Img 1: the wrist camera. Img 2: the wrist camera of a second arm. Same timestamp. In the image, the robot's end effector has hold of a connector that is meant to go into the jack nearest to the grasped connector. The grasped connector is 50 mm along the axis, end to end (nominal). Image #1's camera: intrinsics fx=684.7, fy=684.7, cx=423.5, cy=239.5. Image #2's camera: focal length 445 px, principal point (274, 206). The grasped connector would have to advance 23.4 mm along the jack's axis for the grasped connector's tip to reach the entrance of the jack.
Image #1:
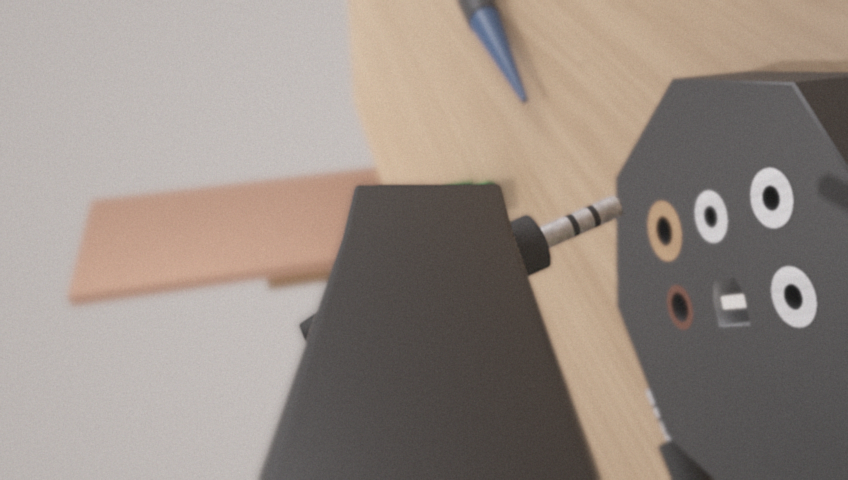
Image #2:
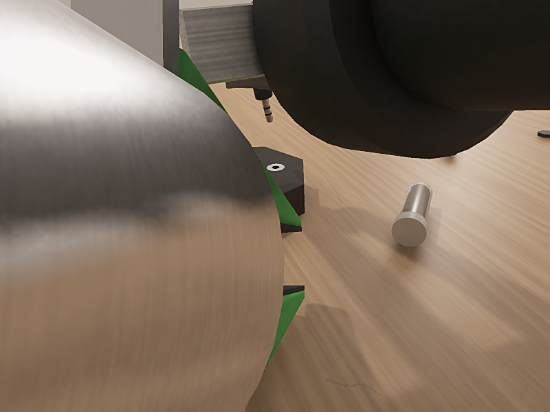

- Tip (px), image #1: (618, 205)
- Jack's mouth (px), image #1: (771, 198)
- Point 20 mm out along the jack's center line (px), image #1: (651, 214)
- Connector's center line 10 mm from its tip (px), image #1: (560, 230)
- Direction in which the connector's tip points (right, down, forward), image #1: [0.91, -0.39, 0.17]
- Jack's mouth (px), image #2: (275, 167)
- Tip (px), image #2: (270, 121)
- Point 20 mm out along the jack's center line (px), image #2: (273, 130)
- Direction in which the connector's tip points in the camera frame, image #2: [0.20, 0.75, 0.63]
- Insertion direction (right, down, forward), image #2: [0.05, 0.88, 0.47]
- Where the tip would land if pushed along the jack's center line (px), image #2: (272, 165)
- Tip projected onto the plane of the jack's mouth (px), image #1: (756, 186)
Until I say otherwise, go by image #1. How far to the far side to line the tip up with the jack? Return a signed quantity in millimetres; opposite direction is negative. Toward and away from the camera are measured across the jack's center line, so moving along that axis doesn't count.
-3.0
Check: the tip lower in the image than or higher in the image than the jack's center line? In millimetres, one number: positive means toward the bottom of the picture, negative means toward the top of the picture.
-2.1
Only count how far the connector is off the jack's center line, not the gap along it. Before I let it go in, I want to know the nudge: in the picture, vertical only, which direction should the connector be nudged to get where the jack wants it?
Down
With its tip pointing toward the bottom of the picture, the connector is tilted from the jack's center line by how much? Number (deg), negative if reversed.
-15
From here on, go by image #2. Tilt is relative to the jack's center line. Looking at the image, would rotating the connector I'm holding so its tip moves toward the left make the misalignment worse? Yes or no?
No
